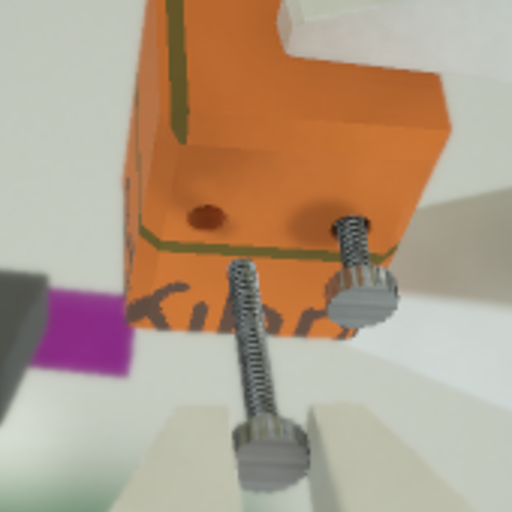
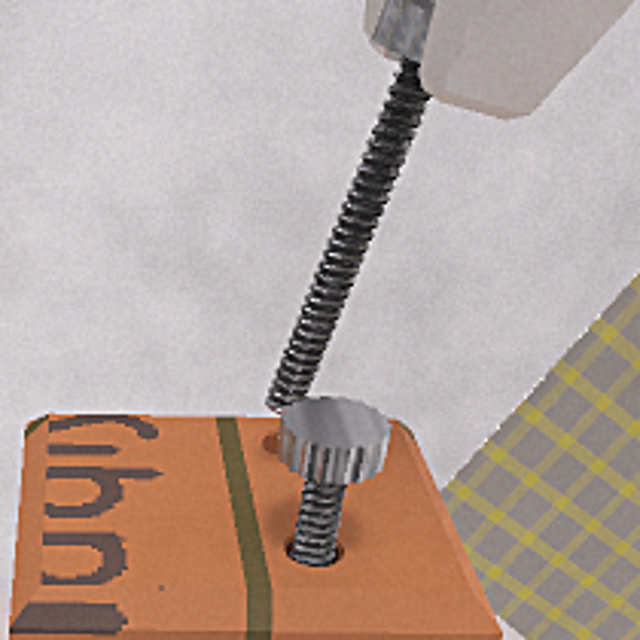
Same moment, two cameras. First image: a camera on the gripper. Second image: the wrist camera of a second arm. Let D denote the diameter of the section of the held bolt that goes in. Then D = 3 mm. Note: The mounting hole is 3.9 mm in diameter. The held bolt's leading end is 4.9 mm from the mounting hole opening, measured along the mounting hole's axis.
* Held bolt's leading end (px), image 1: (241,268)
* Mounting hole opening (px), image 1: (206,220)
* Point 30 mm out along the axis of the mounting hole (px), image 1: (222,476)
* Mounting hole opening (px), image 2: (284,442)
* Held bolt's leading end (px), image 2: (281,408)
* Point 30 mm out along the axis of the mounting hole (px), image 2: (345,29)
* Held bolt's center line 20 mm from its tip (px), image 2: (391,138)
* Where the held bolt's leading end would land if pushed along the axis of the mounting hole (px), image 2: (273,464)
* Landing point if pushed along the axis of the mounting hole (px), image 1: (238,231)

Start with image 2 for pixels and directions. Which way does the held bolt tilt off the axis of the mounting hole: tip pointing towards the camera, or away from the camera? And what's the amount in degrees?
Towards, 4°

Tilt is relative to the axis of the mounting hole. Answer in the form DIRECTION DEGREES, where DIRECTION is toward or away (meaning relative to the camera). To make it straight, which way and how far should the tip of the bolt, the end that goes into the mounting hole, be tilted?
away 4

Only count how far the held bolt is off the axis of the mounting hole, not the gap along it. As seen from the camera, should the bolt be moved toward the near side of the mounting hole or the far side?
far

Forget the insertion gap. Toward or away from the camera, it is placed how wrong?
Too much toward the camera

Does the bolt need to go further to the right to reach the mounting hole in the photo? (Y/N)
Y

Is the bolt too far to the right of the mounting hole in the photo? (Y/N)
N
